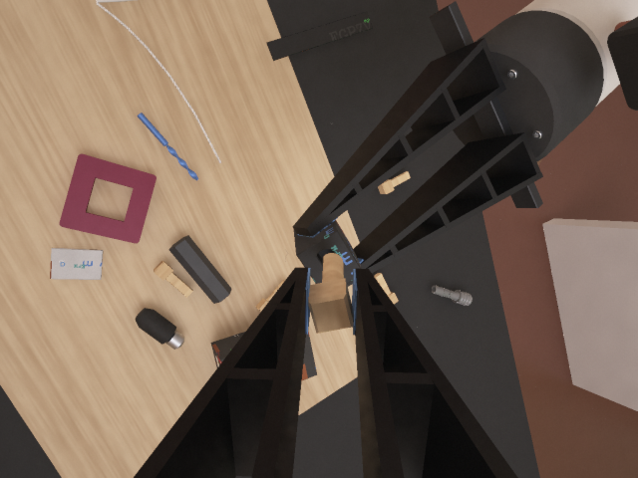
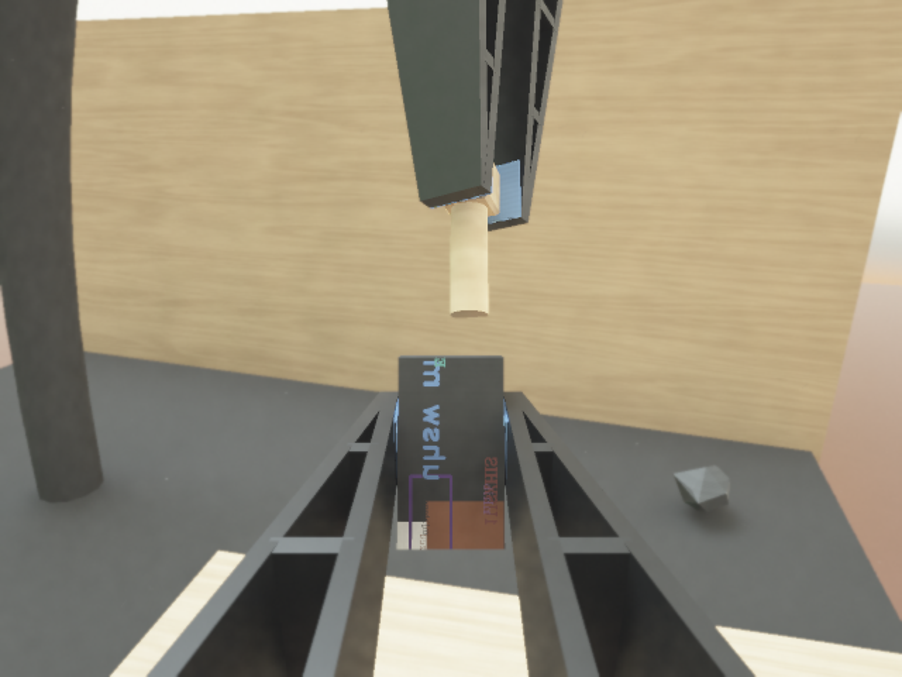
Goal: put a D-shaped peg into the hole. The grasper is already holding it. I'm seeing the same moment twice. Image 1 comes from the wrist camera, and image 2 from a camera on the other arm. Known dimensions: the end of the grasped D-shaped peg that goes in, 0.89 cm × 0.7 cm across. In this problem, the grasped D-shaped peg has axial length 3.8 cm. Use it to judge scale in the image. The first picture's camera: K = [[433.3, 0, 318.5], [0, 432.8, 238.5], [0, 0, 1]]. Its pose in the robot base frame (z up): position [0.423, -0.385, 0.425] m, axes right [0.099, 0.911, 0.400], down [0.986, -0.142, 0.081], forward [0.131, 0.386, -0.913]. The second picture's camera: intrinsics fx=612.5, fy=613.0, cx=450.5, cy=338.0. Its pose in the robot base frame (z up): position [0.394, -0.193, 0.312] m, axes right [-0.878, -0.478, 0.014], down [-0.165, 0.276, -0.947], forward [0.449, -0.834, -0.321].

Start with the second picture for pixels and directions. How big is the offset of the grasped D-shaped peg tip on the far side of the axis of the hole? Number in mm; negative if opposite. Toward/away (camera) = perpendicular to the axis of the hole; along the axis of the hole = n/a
-2

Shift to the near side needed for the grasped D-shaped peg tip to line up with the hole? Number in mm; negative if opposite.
-2

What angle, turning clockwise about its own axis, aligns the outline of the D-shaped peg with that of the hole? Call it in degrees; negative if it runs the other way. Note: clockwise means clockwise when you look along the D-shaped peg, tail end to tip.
-18

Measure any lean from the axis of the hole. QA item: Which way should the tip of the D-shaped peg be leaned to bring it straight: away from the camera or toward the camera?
The tip should be leaned 8° away from the camera.

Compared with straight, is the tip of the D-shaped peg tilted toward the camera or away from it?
The tip is tilted 8° toward the camera.
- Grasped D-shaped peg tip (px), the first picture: [331, 263]
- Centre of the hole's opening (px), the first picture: [326, 259]
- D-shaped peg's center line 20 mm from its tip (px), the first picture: [331, 287]
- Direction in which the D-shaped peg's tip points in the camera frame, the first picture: [0.04, -0.38, 0.93]
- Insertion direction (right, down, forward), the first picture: [-0.08, -0.32, 0.95]
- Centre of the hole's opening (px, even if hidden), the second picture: [463, 357]
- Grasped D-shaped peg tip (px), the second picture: [469, 314]
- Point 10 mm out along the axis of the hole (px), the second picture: [463, 314]
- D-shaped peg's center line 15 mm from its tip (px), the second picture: [469, 253]
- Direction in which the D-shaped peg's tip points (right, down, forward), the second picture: [-0.01, 0.98, -0.20]
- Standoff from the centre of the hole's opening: 10 mm
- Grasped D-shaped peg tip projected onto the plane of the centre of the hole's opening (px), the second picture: [469, 356]
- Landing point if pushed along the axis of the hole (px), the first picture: [329, 254]

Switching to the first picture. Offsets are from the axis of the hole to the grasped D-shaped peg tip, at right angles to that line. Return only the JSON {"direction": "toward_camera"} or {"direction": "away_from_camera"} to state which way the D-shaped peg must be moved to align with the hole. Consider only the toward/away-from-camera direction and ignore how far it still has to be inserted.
{"direction": "away_from_camera"}

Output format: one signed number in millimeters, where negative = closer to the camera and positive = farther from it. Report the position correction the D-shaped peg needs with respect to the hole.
2
